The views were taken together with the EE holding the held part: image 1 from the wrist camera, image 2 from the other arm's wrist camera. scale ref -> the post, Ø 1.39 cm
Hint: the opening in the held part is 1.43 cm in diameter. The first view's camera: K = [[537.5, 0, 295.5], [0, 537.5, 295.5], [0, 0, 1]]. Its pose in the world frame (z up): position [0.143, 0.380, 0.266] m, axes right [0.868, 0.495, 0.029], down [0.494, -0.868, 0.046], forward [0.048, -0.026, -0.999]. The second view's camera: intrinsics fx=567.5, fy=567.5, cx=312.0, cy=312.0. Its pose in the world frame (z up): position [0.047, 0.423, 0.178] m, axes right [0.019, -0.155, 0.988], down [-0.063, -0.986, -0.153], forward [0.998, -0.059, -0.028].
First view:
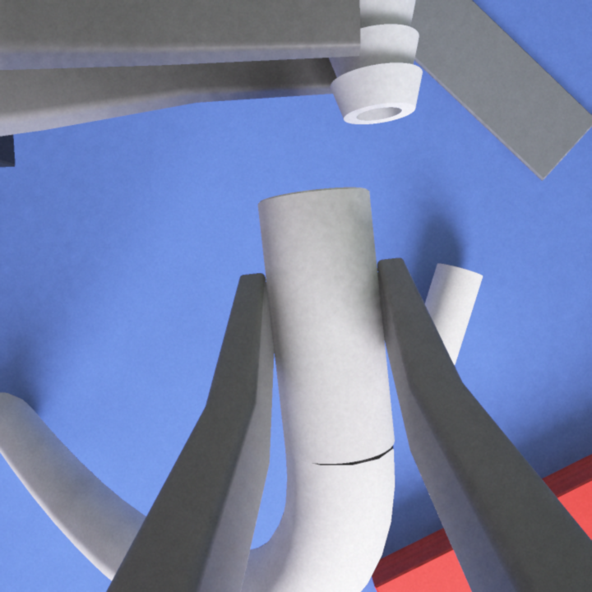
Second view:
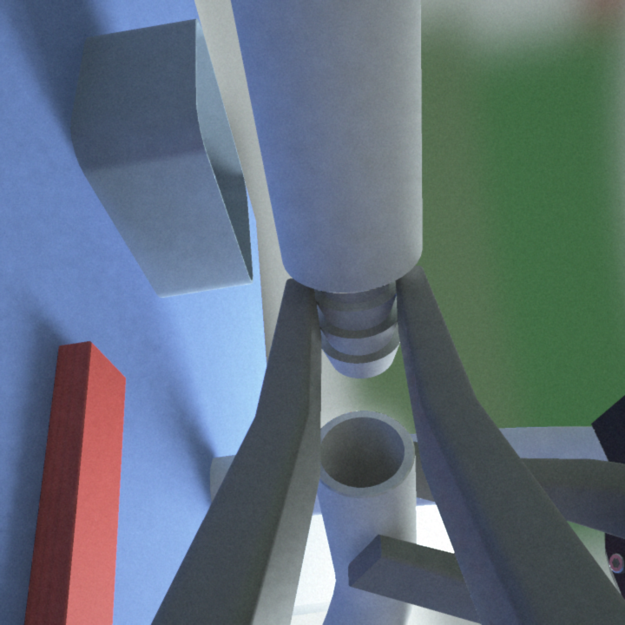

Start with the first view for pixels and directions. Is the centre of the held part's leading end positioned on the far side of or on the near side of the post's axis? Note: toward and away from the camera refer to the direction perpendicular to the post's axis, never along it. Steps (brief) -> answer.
The first view: leading end at [313, 196], post at [379, 114]
The second view: leading end at [361, 450], post at [362, 355]
Let g be the gap along the axis, d the offset away from the first view's camera, and s the offset to the right in the first view
s ≈ -11.5 mm
In the first view it looks 10.8 mm out along the axis: 0.97 g + 0.24 d + 0.02 s = 10.8
In the second view it looks -1.7 mm across the axis (right is positive): -1.0 d + 0.07 s = -1.7
Solving: g = 11.1 mm, d = 0.9 mm
So: Far side
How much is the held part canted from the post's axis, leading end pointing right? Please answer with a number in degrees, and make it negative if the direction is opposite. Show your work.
Leading end at [313, 196]
30 mm back along its center line: [333, 383]
If it were straight, that would be at [333, 383]
The difference has a component of 0.0 px left
At about 6.18 px/mm, that's 0.0 / 6.18 = 0.0 mm
Its tail end leans asin(0.0 / 30) = 0° that way
So: 0
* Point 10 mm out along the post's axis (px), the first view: [385, 179]
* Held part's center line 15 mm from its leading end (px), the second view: [367, 499]
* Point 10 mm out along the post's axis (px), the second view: [366, 394]
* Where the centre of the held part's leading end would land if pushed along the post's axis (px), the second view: [356, 407]
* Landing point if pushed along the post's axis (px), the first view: [305, 126]
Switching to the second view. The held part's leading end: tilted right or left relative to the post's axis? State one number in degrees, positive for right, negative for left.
0
